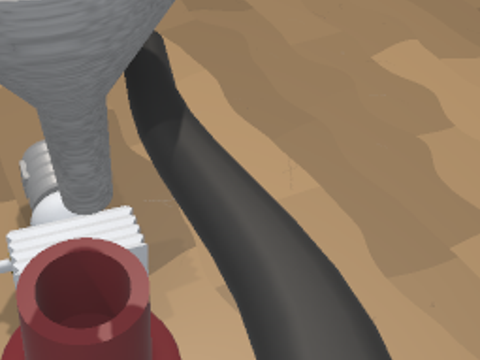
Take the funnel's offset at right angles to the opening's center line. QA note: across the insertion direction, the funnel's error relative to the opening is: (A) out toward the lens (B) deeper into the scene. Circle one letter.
B

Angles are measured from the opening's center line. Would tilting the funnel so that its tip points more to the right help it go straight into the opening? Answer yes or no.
no

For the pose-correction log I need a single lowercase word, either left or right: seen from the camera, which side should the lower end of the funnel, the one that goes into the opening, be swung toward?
left

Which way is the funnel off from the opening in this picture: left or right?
right

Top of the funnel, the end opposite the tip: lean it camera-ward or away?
Away

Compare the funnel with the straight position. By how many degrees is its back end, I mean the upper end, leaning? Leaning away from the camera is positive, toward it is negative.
-6°

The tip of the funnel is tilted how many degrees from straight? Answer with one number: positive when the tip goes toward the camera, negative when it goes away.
-6°
